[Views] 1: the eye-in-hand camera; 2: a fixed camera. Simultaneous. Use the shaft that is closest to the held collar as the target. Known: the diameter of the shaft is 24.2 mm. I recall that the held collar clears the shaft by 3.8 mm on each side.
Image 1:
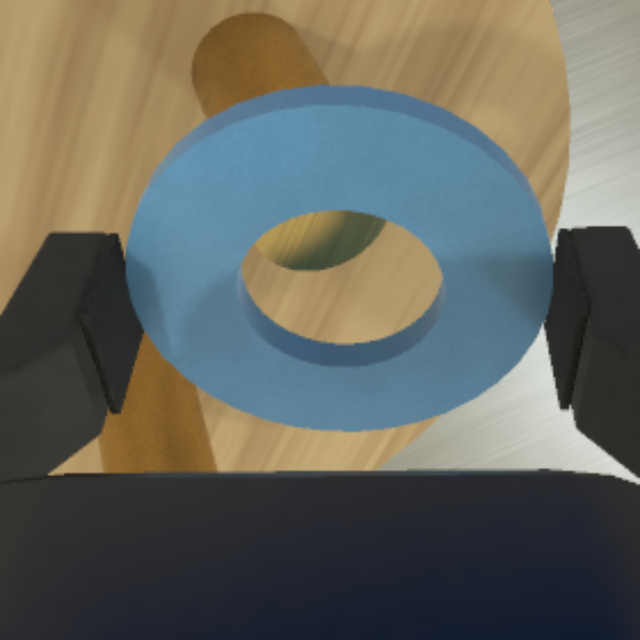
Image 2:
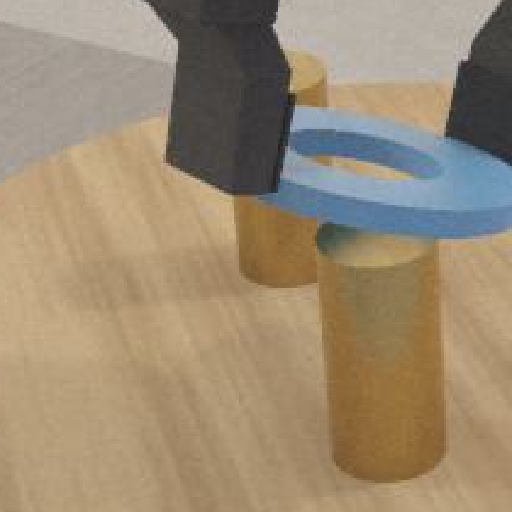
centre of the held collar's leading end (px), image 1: [342, 271]
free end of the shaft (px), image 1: [322, 212]
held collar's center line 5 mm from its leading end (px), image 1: [341, 292]
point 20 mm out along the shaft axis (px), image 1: [360, 289]
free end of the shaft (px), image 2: [376, 236]
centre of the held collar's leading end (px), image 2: [359, 181]
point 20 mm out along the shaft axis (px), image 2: [371, 145]
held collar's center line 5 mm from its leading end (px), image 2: [364, 157]
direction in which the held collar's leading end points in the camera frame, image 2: [-0.21, 0.95, 0.23]
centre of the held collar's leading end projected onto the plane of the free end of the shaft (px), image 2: [362, 229]
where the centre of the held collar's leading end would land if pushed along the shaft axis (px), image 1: [323, 232]

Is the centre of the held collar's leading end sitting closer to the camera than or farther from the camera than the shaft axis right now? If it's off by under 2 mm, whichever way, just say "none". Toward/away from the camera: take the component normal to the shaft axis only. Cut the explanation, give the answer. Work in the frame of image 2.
farther

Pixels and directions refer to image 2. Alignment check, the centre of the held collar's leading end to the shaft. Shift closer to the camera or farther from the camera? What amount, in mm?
closer, 3 mm

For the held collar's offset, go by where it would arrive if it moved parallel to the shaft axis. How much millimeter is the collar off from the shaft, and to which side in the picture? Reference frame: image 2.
3 mm to the left

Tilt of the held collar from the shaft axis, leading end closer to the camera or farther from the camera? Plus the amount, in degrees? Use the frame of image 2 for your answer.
closer, 12°

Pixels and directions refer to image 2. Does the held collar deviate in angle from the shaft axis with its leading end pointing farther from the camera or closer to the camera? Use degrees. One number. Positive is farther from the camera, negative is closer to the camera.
-12

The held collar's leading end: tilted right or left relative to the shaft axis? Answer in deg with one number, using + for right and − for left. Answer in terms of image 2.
-15

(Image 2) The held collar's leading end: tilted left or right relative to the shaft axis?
left

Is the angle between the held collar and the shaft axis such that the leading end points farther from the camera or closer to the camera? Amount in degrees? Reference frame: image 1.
farther, 7°

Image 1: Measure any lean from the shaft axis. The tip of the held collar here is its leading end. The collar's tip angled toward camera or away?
away
